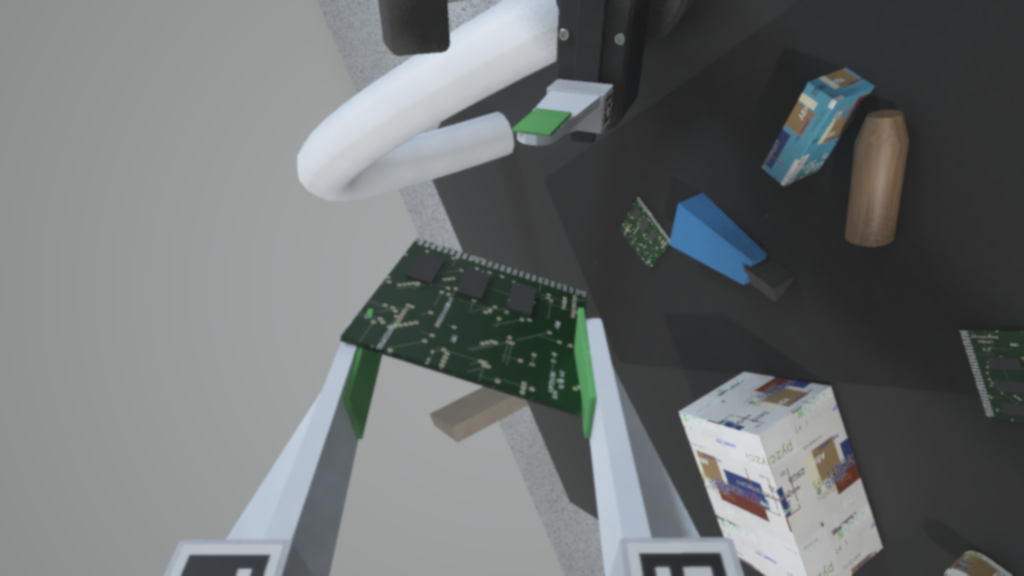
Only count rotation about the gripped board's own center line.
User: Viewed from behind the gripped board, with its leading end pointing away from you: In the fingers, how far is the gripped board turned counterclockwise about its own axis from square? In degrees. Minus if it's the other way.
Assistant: -16.0

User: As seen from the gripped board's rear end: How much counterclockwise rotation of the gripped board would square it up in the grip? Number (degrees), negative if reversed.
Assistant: +16.0
